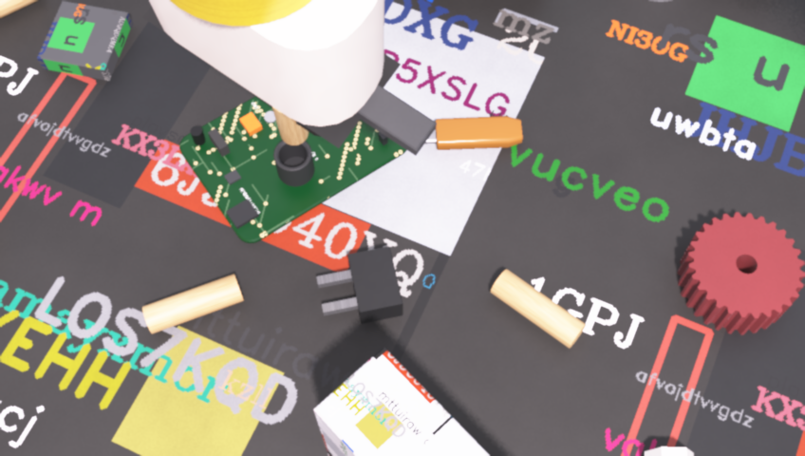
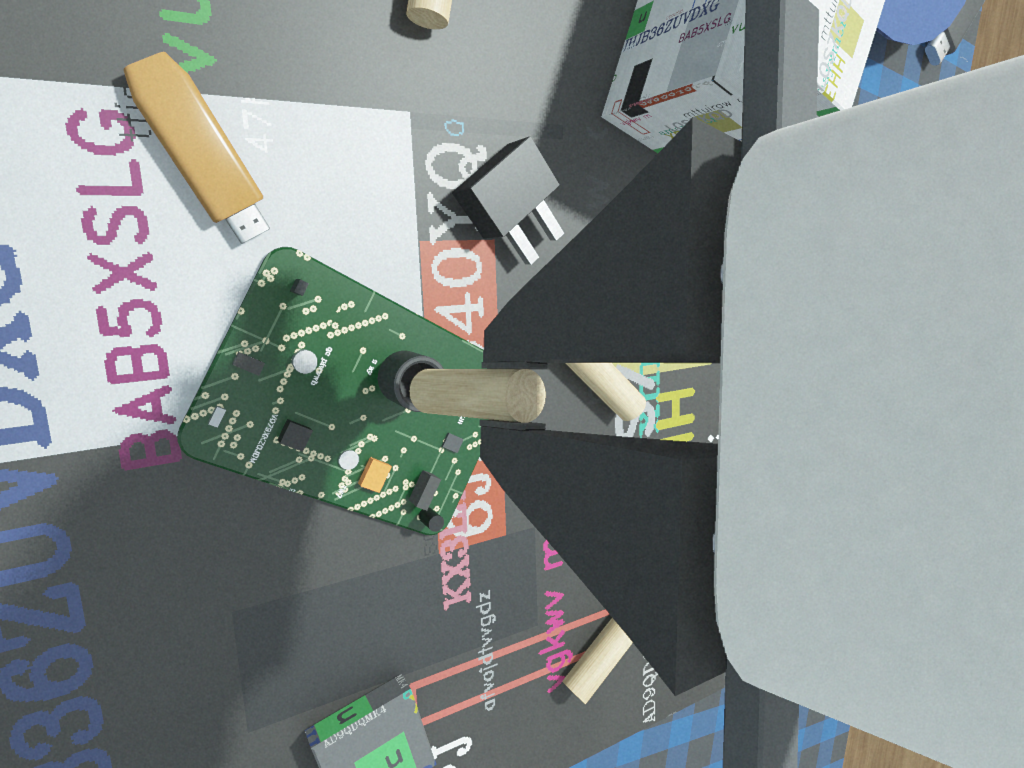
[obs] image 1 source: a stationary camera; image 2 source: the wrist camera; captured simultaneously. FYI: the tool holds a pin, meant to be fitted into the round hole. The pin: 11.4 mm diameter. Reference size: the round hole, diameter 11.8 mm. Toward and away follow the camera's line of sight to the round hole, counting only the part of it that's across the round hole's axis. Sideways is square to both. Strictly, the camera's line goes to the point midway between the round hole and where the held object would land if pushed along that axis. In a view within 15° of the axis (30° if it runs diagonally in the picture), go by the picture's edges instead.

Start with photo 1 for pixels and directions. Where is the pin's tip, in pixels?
(294, 131)
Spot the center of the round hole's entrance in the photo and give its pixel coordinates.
(292, 153)
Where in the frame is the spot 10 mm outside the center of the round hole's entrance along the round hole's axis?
(290, 141)
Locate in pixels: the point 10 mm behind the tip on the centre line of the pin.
(292, 123)
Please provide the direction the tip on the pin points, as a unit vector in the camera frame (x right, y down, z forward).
[-0.02, 0.23, 0.97]
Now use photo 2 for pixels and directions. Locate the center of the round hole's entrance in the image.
(421, 384)
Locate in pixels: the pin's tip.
(429, 391)
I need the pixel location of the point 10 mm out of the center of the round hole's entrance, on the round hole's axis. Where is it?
(436, 390)
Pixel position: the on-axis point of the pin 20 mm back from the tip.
(475, 393)
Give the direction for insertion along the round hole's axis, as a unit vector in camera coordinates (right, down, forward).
[-0.50, -0.15, 0.85]
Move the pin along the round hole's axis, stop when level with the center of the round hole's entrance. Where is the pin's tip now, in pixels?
(410, 383)
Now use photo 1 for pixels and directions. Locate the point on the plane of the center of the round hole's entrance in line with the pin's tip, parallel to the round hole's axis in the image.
(297, 147)
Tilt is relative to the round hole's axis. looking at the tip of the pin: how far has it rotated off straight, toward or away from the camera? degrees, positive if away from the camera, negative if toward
+12.1°
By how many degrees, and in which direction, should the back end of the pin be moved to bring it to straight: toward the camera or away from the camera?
12.1°, away from the camera
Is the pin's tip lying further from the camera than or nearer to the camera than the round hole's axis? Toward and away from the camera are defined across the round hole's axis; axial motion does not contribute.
further
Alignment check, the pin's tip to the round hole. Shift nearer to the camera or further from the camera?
nearer
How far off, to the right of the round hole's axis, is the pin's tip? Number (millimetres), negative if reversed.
2.5
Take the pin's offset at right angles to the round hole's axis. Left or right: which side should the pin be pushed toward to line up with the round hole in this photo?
left
